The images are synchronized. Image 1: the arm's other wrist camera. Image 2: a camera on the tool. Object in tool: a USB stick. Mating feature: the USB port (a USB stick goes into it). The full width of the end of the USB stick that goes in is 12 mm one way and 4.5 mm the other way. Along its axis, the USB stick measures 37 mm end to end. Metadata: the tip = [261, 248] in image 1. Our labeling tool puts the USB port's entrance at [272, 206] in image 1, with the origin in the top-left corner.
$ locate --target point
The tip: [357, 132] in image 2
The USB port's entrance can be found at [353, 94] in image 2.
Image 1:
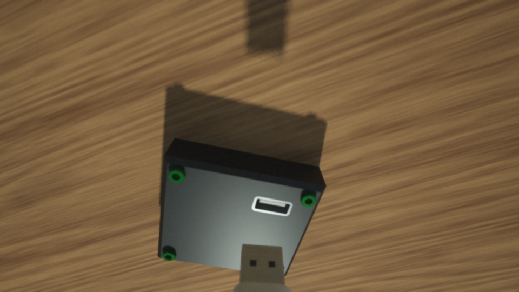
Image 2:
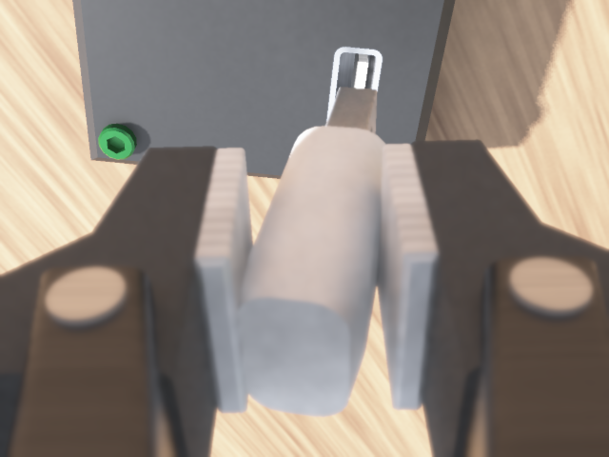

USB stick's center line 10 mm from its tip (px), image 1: [261, 283]
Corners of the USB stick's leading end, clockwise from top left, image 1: [242, 243], [282, 246], [279, 254], [241, 251]
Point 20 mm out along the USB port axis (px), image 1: [275, 252]
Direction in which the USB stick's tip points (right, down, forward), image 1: [0.01, -0.60, 0.80]
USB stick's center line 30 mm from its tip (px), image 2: [310, 299]
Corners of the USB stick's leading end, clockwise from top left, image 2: [339, 85], [377, 88], [374, 175], [338, 172]
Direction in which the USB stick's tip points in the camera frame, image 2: [0.20, -0.60, 0.78]
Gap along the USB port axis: 19.3 mm
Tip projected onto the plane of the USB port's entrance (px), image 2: [355, 67]
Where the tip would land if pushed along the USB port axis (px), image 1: [261, 204]
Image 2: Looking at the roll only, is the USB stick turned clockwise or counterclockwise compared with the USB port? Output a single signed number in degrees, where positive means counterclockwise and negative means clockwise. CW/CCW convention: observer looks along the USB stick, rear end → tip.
6
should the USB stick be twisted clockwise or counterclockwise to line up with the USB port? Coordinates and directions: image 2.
clockwise
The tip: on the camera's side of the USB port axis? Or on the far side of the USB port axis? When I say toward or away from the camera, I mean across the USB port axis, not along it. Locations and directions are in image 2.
Camera's side
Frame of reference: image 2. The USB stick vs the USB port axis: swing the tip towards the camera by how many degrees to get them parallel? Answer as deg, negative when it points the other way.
-1
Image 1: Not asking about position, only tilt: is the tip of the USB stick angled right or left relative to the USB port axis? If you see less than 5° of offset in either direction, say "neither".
neither
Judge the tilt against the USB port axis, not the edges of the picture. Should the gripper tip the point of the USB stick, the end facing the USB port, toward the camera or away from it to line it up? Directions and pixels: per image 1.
Away from it
